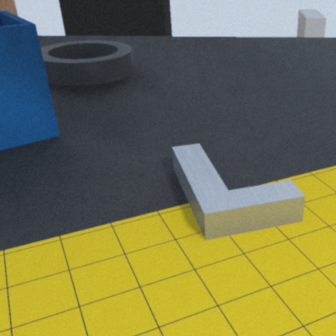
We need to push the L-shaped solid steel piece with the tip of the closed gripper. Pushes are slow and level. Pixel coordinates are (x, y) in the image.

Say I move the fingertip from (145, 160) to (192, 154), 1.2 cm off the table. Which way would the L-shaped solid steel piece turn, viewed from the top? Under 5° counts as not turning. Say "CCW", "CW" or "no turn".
CW
